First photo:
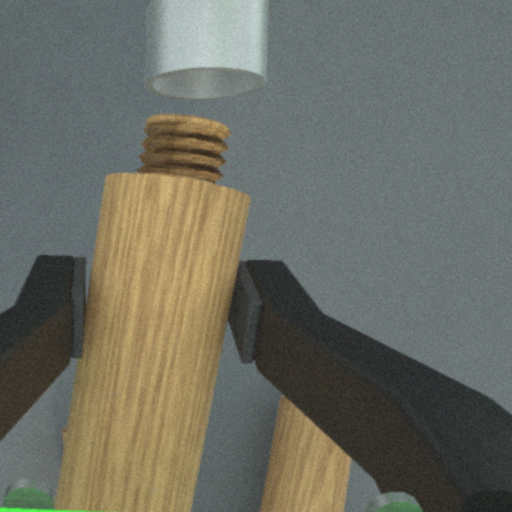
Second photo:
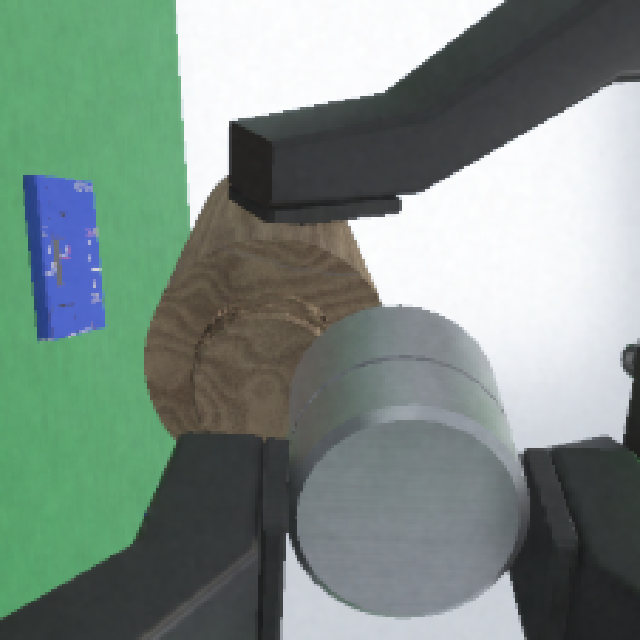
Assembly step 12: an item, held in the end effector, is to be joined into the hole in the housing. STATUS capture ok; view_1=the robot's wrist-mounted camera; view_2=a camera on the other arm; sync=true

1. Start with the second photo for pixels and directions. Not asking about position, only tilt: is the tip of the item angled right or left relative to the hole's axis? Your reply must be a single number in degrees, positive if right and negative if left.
+1
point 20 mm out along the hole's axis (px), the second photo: (382, 328)
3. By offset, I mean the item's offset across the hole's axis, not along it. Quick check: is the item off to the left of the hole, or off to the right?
It's off to the left.
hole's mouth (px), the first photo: (204, 85)
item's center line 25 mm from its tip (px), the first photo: (164, 260)
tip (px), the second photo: (269, 391)
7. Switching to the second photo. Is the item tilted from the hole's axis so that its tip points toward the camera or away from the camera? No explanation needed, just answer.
toward
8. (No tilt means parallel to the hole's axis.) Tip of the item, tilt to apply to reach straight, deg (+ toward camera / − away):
-8°
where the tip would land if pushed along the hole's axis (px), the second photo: (268, 407)
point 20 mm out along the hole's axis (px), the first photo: (200, 207)
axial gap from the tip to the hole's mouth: 4 mm
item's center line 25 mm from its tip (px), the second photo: (270, 335)
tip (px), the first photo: (188, 124)
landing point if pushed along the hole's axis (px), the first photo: (188, 102)
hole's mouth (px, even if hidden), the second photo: (392, 402)
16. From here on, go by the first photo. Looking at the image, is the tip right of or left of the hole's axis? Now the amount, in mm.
left, 3 mm
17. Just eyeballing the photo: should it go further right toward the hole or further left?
It should go further right.
